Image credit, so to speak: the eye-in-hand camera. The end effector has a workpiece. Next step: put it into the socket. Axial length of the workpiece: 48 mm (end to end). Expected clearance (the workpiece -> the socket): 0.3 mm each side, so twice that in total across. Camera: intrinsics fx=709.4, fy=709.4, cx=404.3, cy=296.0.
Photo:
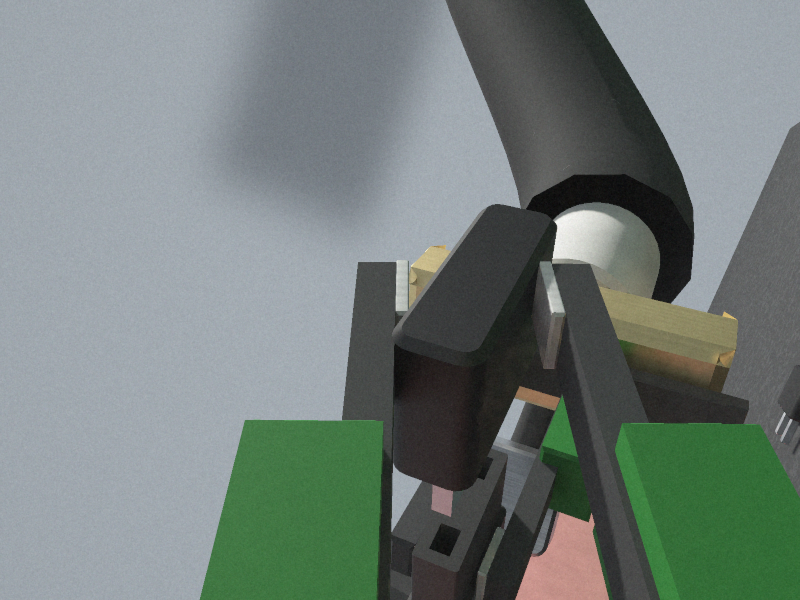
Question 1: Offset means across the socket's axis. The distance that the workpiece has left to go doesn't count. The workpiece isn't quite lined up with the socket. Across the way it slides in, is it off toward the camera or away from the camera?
toward

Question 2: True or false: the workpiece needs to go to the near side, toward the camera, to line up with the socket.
False

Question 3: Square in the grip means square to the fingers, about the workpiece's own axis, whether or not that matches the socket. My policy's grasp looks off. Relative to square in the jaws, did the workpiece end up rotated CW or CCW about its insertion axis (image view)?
CW

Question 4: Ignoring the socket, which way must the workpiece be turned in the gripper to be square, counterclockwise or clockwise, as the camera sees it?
It must be turned counterclockwise in the gripper.

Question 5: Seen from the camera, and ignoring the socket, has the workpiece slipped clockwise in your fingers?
Yes
